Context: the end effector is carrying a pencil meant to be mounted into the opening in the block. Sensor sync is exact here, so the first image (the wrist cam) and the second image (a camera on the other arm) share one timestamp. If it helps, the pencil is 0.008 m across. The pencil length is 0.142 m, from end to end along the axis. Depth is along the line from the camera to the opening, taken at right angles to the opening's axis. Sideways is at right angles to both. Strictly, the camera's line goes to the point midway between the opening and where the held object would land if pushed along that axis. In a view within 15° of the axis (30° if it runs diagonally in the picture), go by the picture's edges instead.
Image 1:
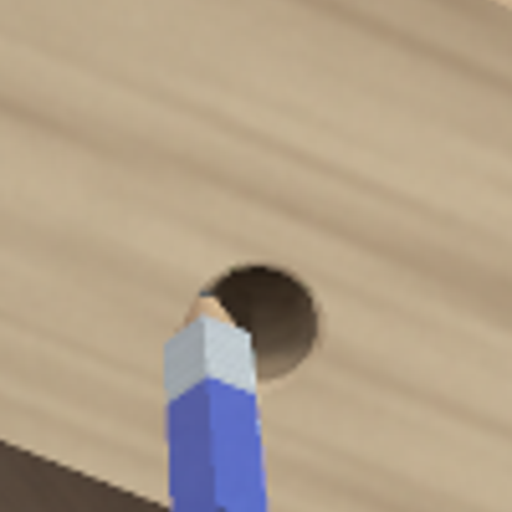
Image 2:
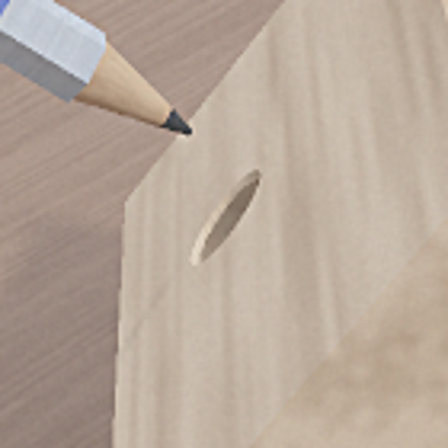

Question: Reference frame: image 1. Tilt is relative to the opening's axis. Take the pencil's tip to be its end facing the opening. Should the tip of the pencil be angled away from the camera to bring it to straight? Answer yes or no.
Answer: yes
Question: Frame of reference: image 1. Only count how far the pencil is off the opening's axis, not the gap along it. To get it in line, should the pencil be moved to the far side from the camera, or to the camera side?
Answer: To the far side from the camera, 5 mm.
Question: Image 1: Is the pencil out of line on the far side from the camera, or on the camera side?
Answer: On the camera side, 5 mm.
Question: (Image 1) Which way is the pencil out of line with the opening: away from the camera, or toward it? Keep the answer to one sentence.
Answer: It is out of line toward the camera.
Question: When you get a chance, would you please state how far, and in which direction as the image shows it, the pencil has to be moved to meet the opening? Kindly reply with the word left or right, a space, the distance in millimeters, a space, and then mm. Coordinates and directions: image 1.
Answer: right 5 mm
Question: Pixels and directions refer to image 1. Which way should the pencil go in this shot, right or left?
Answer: It should go right.
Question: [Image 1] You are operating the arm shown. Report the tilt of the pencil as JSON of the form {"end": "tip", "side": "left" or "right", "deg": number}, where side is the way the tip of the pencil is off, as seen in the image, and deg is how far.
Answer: {"end": "tip", "side": "left", "deg": 3.5}
